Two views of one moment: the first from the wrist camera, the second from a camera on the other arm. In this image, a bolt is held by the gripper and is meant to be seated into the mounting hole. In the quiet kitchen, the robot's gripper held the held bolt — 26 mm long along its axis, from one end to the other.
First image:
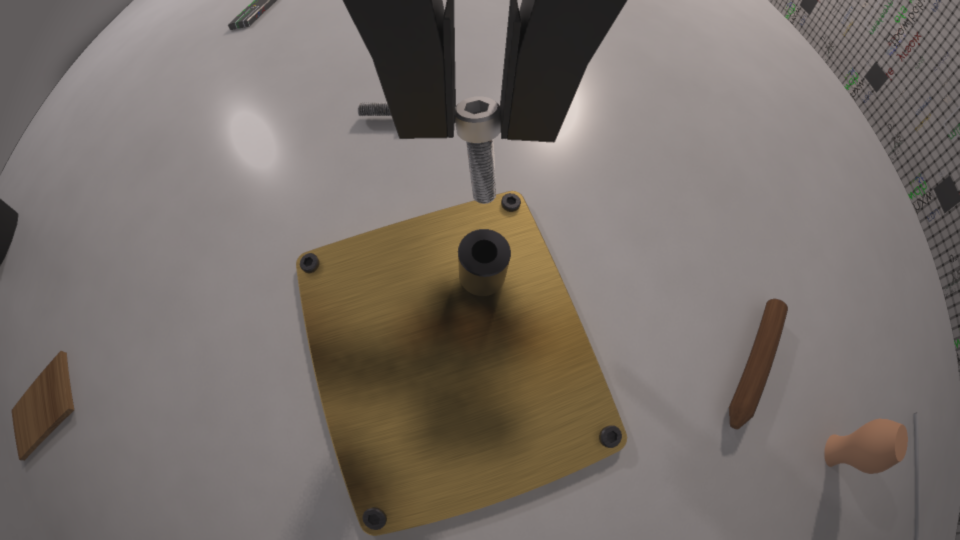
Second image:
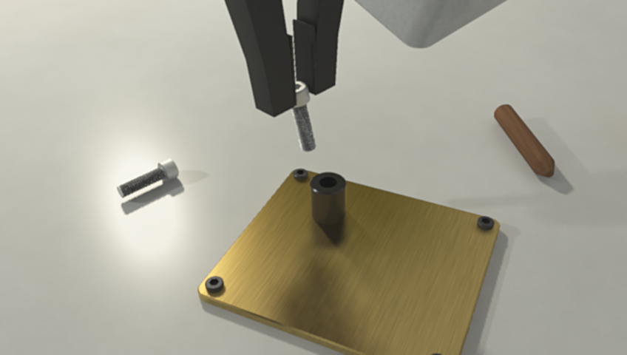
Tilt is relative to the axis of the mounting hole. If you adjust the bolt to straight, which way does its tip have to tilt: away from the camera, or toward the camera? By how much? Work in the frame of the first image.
Away from the camera, 7 degrees
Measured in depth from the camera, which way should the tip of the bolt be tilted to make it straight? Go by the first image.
Away from the camera
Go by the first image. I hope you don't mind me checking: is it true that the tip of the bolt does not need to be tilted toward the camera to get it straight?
Yes
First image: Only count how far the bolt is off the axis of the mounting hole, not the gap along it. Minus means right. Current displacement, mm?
1.2 mm
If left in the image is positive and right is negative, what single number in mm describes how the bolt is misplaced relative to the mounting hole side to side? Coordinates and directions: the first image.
+1.2 mm
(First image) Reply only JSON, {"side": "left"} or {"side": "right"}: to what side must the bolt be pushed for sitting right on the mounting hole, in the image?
{"side": "right"}
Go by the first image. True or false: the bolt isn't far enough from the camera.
False
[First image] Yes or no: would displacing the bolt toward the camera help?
Yes
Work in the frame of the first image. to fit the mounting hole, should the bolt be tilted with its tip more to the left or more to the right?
left
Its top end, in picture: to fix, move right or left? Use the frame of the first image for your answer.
right
